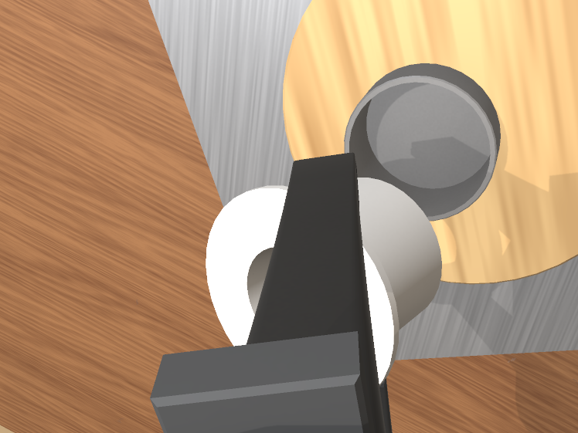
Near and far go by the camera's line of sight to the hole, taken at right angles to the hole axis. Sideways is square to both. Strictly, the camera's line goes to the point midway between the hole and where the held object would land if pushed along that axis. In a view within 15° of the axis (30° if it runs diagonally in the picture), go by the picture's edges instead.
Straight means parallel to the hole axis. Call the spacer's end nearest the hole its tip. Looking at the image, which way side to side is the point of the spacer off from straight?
Right

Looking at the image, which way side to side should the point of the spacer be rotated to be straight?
Left

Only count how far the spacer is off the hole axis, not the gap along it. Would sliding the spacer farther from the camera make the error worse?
Yes

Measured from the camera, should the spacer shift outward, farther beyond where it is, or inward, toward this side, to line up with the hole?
Inward
